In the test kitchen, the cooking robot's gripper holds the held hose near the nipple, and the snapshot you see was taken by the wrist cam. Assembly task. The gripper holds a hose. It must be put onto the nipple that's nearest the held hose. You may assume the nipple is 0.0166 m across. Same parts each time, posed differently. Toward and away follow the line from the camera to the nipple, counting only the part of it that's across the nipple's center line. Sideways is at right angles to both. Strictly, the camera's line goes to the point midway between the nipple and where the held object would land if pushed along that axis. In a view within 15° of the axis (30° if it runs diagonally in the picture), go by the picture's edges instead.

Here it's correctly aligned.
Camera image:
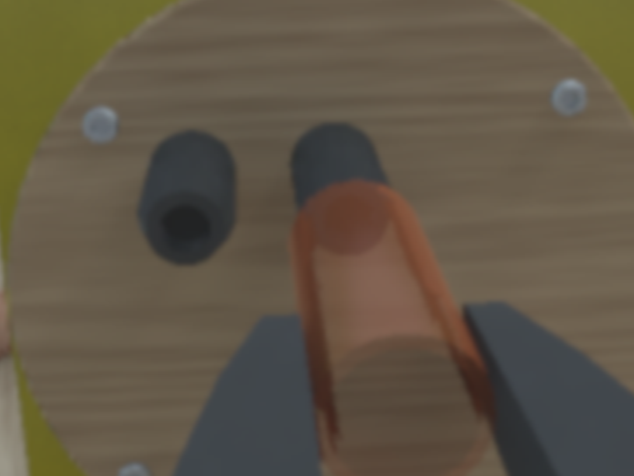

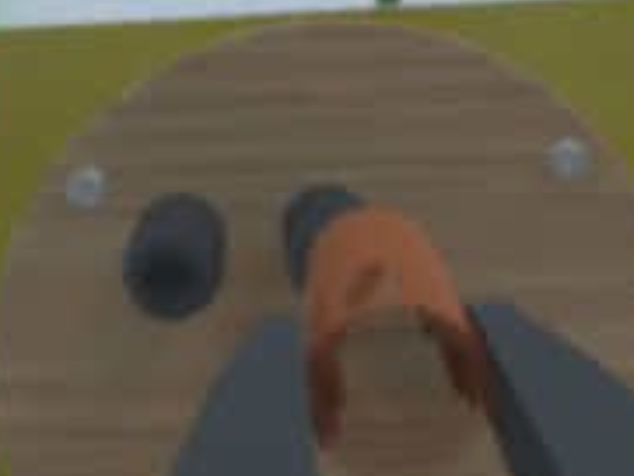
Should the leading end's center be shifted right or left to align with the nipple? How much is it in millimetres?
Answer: Left, 4 mm
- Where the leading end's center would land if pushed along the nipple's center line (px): (370, 268)
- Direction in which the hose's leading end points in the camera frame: [0.02, -0.13, 0.99]
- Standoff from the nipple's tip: 2 mm

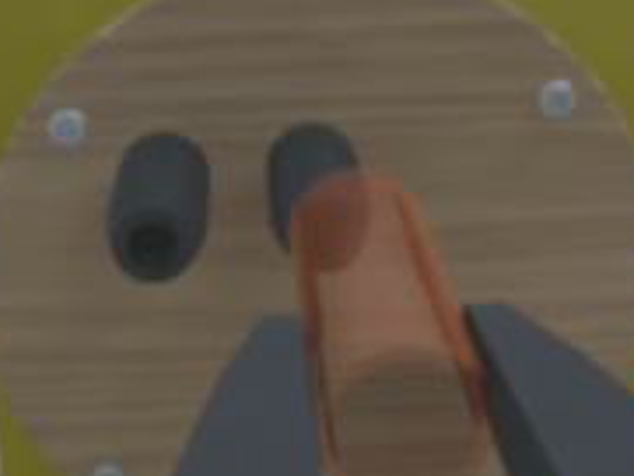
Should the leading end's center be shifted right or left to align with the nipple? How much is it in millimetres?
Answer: Left, 5 mm
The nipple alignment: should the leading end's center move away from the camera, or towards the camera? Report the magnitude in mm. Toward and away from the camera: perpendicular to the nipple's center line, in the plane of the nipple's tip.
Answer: Away, 1 mm
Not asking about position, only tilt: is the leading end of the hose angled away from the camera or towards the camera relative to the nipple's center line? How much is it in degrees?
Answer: 0.0 degrees
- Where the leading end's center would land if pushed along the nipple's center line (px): (353, 221)
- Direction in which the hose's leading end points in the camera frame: [-0.04, -0.33, 0.94]
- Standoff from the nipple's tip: 3 mm

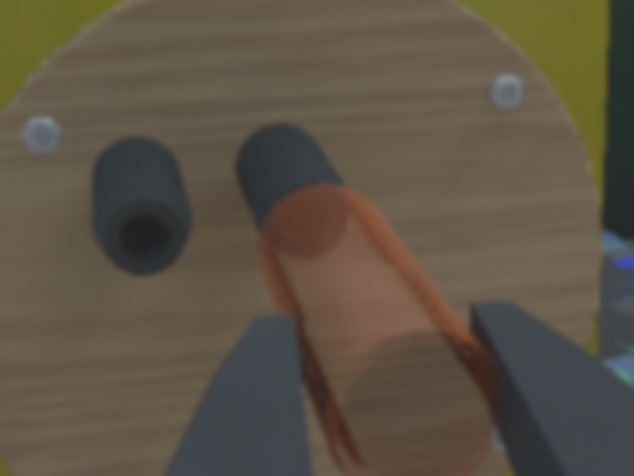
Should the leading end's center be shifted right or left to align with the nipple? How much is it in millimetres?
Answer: 0 mm
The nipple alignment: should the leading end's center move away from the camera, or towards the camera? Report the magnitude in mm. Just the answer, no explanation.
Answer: 0 mm
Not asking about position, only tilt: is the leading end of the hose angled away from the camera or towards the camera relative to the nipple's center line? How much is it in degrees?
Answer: Away, 1.0 degrees
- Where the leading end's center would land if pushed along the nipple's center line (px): (308, 222)
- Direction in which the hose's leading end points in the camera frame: [-0.17, -0.26, 0.95]
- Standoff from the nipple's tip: 11 mm

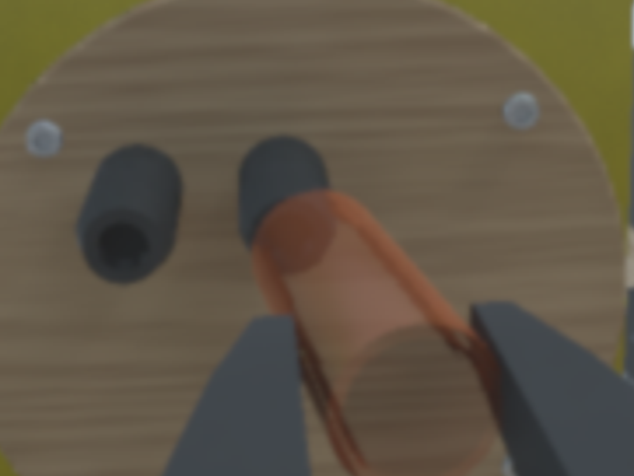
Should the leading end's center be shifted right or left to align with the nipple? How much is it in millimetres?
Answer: Left, 4 mm
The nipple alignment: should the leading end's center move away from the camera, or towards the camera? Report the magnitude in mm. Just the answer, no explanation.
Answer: Towards, 1 mm
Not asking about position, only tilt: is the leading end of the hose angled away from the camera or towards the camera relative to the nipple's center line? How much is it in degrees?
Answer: Away, 1.4 degrees
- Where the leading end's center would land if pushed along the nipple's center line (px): (313, 236)
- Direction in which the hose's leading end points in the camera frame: [-0.18, -0.22, 0.96]
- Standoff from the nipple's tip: 7 mm

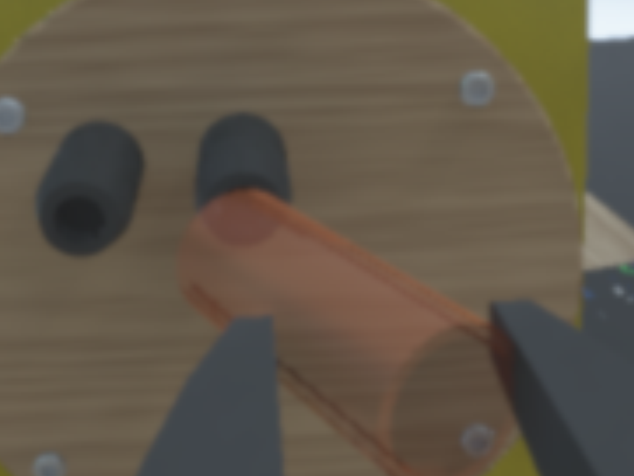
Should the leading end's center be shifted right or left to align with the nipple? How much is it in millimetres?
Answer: Right, 1 mm
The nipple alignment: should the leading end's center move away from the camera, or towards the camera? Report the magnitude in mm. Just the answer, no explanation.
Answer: Towards, 1 mm
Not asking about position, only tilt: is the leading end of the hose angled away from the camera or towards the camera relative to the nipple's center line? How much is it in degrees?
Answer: Away, 0.6 degrees
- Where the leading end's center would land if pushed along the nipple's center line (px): (237, 218)
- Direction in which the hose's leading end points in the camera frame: [-0.49, -0.23, 0.84]
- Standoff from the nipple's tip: 15 mm

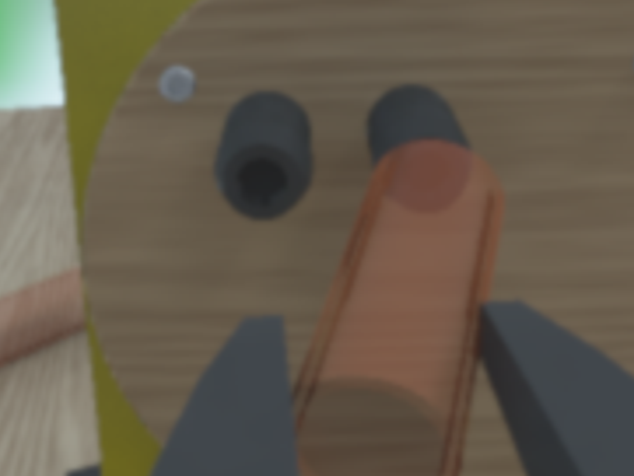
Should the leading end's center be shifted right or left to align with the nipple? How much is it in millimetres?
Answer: 0 mm
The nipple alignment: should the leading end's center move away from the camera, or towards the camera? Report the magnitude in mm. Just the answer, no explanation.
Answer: 0 mm
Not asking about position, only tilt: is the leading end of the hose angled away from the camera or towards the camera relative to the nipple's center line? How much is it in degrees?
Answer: Towards, 8.7 degrees
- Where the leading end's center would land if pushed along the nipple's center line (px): (427, 175)
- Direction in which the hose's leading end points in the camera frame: [0.25, -0.48, 0.84]
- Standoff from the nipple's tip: 12 mm
